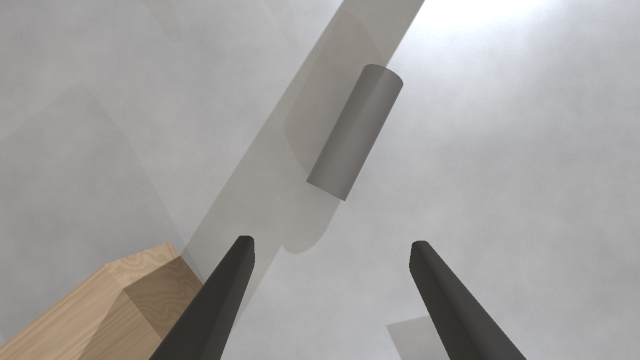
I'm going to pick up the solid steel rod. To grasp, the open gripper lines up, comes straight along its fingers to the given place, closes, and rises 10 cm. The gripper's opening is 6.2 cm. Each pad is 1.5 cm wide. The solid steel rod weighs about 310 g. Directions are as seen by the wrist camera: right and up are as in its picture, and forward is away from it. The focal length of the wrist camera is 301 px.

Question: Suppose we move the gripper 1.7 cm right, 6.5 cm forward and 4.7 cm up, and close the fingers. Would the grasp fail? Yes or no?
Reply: No
